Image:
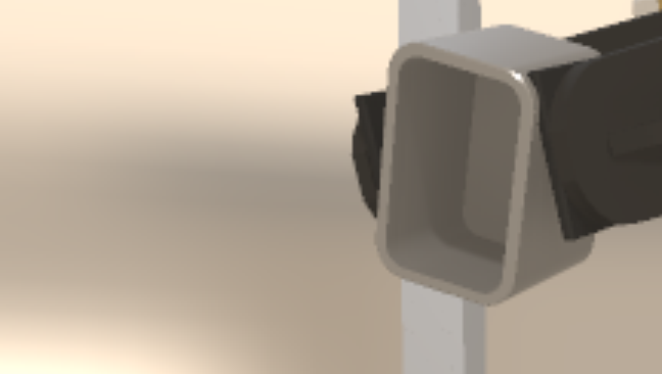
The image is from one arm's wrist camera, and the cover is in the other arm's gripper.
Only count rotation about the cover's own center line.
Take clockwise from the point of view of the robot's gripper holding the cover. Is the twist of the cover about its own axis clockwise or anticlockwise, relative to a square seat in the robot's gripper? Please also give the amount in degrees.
22.2° anticlockwise
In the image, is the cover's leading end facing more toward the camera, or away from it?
toward
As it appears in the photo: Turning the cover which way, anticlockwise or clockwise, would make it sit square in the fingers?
anticlockwise
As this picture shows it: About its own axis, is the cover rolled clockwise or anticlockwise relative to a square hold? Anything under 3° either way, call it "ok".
clockwise
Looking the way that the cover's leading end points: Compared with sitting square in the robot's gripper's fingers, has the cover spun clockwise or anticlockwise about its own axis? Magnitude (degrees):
22.2° anticlockwise
